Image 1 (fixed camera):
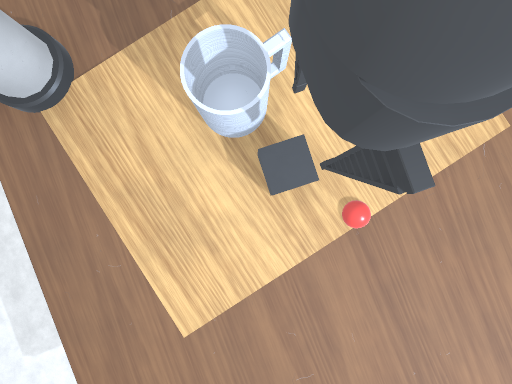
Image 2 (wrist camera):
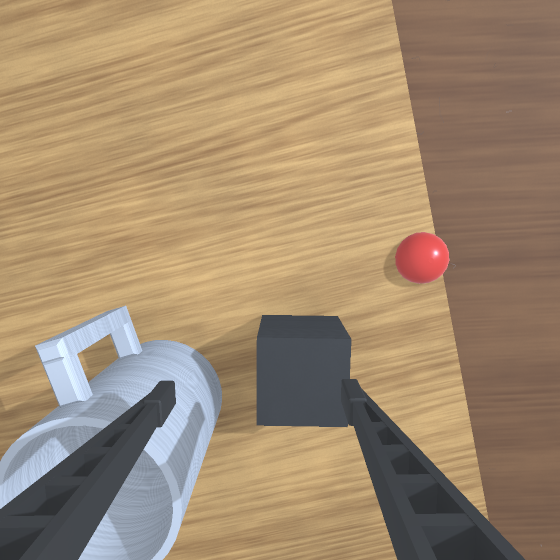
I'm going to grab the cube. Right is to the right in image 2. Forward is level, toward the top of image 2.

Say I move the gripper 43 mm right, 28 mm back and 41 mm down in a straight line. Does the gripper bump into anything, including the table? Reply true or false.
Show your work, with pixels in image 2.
Path of the gripper's tip: [258, 391] to [355, 409]
Height above the table: 100 mm to 59 mm
Nothing is in the way.
Answer: false
